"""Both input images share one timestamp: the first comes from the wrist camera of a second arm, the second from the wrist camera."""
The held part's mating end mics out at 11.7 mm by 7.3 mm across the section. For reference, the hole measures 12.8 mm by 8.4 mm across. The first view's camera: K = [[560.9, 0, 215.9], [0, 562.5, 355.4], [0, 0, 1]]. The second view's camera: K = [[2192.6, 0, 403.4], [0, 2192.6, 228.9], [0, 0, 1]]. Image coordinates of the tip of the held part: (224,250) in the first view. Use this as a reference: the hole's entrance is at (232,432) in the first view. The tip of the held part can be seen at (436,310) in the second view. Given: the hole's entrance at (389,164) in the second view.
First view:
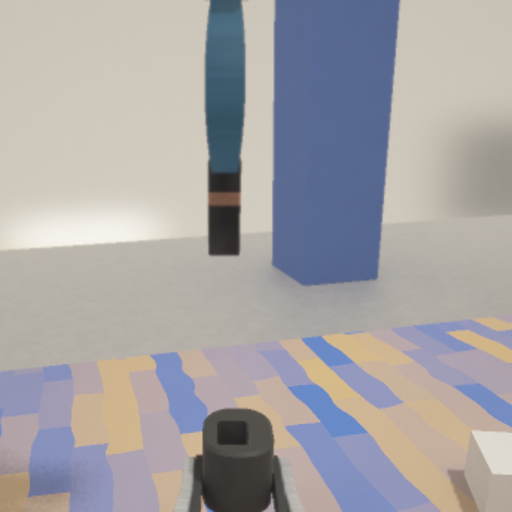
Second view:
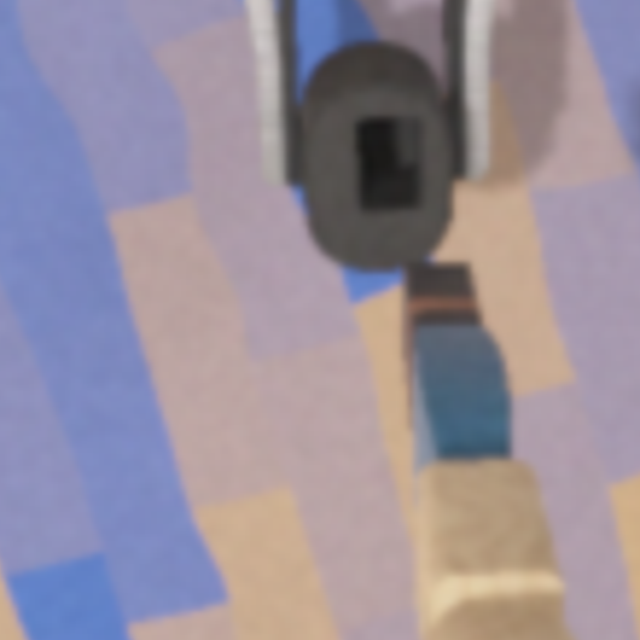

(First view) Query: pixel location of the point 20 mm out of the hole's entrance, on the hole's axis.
(234,364)
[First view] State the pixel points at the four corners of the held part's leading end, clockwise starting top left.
(210,245), (238,245), (239,255), (208,255)
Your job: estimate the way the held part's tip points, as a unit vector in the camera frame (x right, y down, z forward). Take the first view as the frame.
[0.00, 0.92, 0.40]
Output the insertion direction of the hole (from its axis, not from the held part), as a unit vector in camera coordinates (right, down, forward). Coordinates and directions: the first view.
[-0.01, 0.93, 0.38]
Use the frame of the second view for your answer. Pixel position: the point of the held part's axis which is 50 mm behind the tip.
(474,531)
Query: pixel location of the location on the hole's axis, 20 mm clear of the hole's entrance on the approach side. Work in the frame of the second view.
(396,220)
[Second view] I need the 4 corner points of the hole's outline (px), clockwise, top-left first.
(355,118), (421,115), (423,209), (358,212)
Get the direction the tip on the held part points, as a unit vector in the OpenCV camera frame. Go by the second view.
[-0.05, -0.34, 0.94]
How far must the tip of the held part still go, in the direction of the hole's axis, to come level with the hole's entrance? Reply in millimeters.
49.7 mm
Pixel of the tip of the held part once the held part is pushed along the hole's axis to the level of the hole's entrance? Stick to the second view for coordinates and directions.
(411,156)
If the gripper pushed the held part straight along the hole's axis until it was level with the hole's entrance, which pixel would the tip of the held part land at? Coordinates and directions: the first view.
(222,434)
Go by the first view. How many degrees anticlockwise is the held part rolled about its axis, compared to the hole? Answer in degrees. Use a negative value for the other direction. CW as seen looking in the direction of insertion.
-1.2
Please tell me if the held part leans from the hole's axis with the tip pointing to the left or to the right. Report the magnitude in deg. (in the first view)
Right, 0.2 degrees
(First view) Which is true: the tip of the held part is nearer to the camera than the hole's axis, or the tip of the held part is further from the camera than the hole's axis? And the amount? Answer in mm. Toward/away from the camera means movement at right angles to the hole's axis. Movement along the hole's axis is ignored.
Nearer, 1.0 mm
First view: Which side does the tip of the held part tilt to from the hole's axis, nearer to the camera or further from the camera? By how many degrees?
Further, 1.2 degrees
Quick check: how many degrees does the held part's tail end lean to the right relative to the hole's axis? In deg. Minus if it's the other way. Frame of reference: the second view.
0.4
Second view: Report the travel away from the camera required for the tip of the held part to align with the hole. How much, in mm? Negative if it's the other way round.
0.6
